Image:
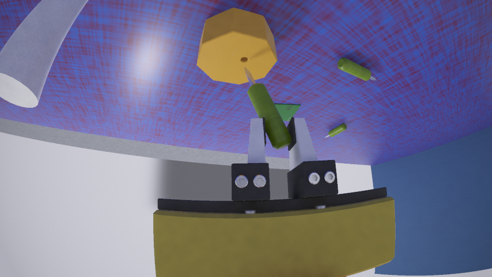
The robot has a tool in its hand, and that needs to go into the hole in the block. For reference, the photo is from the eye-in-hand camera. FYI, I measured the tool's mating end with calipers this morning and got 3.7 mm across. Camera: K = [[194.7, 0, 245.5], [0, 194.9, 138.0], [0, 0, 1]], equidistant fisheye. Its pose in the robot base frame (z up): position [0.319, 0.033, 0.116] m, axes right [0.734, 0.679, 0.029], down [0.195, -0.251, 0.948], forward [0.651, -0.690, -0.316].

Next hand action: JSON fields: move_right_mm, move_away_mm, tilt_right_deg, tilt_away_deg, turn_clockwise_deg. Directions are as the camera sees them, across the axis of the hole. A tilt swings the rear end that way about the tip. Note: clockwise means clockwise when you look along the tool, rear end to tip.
{"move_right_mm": 0.0, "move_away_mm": -3.0, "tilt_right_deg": -21, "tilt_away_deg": -2, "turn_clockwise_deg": 0}
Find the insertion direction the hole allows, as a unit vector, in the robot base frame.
[0.00, 0.00, -1.00]
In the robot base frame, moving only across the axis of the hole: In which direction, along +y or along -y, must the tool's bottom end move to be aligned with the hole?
+y
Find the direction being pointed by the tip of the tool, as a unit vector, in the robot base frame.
[-0.28, -0.22, -0.93]
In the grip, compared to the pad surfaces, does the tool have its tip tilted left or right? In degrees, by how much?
21° left
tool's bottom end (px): [244, 67]
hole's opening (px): [244, 59]
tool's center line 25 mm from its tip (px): [259, 97]
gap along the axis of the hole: 4 mm
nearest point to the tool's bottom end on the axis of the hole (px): [244, 64]
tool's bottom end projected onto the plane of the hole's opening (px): [244, 62]
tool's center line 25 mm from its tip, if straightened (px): [245, 98]
